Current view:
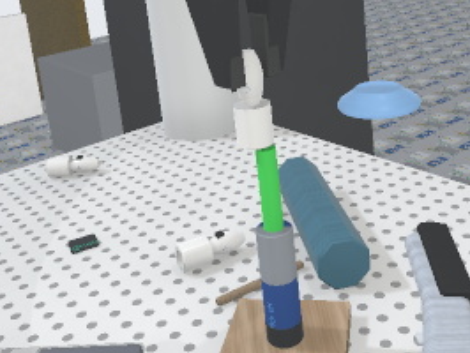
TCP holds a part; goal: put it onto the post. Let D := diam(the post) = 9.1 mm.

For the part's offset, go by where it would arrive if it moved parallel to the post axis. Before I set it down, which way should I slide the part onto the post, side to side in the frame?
Right
